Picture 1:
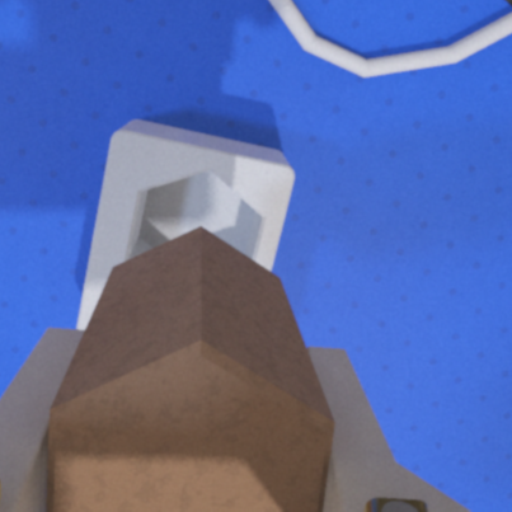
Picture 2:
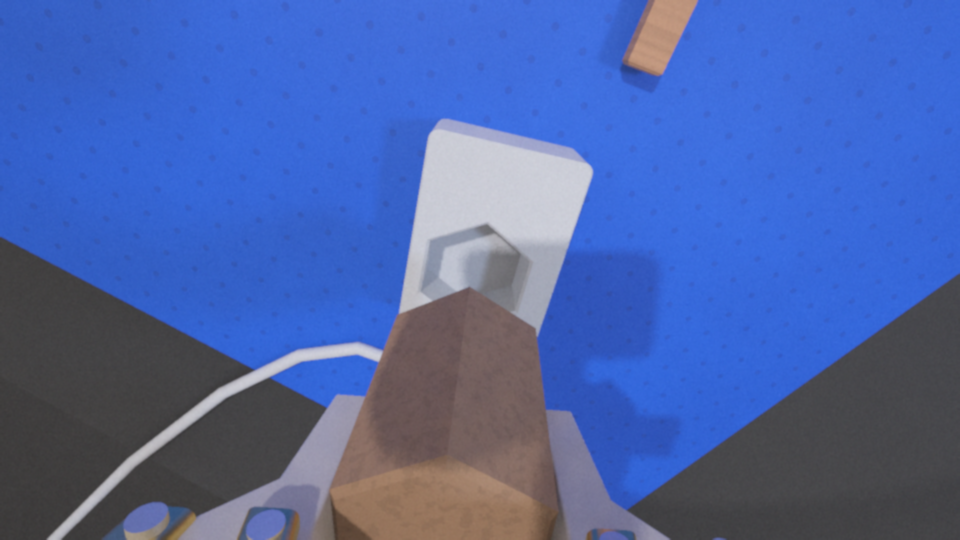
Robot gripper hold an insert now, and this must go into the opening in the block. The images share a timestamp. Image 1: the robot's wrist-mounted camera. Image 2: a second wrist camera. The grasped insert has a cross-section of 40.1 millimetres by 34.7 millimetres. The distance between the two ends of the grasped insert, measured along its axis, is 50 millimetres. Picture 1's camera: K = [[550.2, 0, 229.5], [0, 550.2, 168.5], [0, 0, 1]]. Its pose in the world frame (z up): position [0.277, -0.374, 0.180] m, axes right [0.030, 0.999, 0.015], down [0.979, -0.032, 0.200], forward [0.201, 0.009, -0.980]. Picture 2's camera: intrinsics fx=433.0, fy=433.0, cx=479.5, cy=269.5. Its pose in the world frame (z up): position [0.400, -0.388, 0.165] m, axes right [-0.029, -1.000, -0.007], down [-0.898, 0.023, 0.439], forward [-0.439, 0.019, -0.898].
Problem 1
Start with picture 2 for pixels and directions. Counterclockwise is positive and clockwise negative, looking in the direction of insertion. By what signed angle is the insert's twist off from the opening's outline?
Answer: +8°
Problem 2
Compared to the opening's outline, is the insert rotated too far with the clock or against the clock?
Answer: against
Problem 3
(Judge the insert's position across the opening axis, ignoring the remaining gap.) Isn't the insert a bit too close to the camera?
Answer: Yes
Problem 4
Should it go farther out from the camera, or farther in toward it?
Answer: Farther out from the camera, 1.6 mm.
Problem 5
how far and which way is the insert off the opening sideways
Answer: 1.9 mm left
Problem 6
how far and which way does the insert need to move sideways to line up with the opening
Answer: 1.9 mm right
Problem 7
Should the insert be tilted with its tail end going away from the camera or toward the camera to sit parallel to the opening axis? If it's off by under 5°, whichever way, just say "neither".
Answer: neither
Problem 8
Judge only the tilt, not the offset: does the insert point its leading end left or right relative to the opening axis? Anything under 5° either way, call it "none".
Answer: none
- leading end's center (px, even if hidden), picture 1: [193, 315]
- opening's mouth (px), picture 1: [195, 238]
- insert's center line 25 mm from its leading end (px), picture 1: [191, 380]
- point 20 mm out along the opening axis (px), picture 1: [191, 264]
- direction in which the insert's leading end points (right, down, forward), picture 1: [-0.05, -0.18, 0.98]
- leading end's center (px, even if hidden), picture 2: [463, 350]
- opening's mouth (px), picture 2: [474, 278]
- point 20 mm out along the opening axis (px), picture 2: [473, 307]
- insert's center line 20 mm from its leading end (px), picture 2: [457, 406]
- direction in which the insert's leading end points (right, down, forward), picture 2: [0.04, -0.46, 0.89]
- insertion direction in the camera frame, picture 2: [0.01, -0.44, 0.90]
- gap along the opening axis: 45.0 mm
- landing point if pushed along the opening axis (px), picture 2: [469, 273]
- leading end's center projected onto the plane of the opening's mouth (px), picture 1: [201, 244]
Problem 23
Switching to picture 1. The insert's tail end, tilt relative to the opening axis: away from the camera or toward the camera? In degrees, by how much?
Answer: 1° toward
